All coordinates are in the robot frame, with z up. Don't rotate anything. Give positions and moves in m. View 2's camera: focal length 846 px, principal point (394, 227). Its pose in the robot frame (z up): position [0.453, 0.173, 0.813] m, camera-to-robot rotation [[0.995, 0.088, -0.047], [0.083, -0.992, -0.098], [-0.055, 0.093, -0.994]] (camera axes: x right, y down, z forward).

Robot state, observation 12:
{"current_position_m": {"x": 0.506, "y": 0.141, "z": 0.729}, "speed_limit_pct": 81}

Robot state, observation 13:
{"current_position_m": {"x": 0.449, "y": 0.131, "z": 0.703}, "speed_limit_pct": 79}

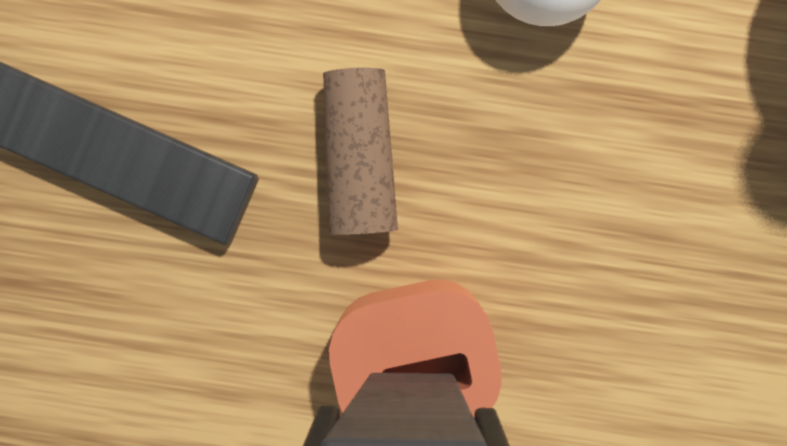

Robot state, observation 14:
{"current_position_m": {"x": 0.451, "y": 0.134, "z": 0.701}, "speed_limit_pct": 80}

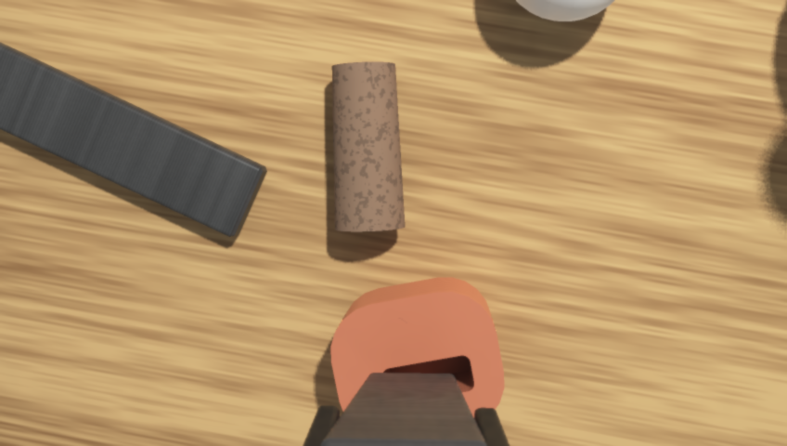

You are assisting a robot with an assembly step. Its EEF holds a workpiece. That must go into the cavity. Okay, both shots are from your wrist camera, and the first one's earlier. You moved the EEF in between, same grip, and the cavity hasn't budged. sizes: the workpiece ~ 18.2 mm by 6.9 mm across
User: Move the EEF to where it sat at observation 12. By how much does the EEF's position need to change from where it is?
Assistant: {"x": 0.055, "y": 0.007, "z": 0.028}
